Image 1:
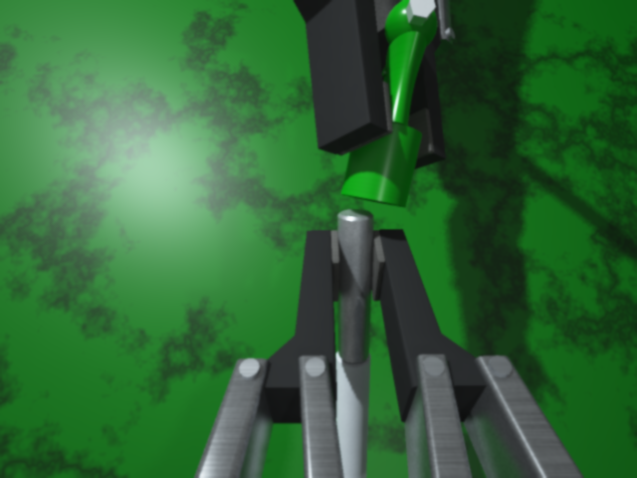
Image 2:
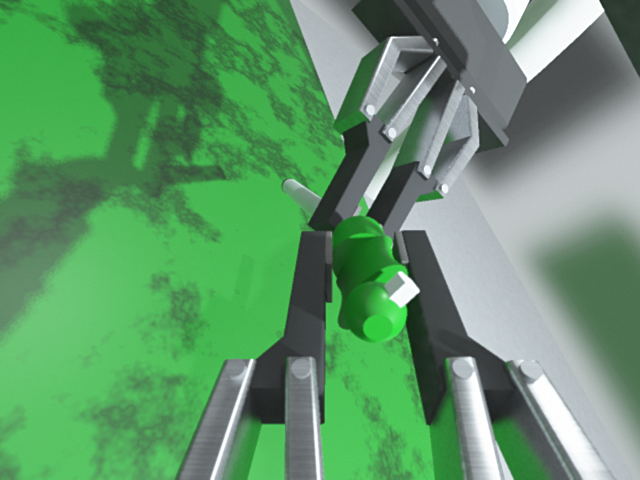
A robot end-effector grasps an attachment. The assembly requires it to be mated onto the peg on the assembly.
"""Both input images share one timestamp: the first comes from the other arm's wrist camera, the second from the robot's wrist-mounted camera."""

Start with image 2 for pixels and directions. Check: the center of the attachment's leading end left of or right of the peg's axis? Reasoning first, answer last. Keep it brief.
Leading end at (358, 241), peg at (363, 245)
Gap along the axis ≈ 3.9 mm
Pushed straight on, it lands at (354, 238)
Its miss has a component of 9.6 px left
Scale that way ≈ 2.21 px/mm
Offset = 9.6 / 2.21 = 4.3 mm
Answer: left

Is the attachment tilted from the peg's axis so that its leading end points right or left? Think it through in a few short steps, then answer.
Leading end at (358, 241)
50 mm back along its center line: (372, 301)
If it were straight, that would be at (425, 294)
The difference has a component of 49.6 px left
At about 3.3 px/mm, that's 49.6 / 3.3 = 15.0 mm
Its rear end leans asin(15.0 / 50) = 17° that way, so its leading end points right
Answer: right

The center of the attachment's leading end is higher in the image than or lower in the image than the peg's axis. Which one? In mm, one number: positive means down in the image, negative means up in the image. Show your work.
Leading end at (358, 241), peg at (363, 245)
Gap along the axis ≈ 3.9 mm
Pushed straight on, it lands at (354, 238)
Its miss has a component of 8.2 px up in the image
Scale that way ≈ 2.24 px/mm
Offset = 8.2 / 2.24 = 3.7 mm
Answer: -3.7

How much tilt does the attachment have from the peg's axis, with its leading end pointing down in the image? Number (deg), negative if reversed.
-1

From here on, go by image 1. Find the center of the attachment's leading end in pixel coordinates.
(372, 201)

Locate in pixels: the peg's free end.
(355, 213)

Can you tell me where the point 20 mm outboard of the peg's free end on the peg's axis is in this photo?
(356, 152)

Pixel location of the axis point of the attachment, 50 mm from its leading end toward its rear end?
(406, 46)

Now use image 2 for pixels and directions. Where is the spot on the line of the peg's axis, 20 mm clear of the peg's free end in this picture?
(384, 262)

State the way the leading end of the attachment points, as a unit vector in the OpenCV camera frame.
[0.03, -0.33, 0.94]

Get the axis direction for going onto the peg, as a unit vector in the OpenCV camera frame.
[-0.27, -0.29, 0.92]

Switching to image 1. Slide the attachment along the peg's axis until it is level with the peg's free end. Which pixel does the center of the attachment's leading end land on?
(372, 212)

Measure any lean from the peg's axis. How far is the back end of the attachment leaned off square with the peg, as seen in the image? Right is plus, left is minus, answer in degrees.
11°

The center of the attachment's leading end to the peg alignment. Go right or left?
left
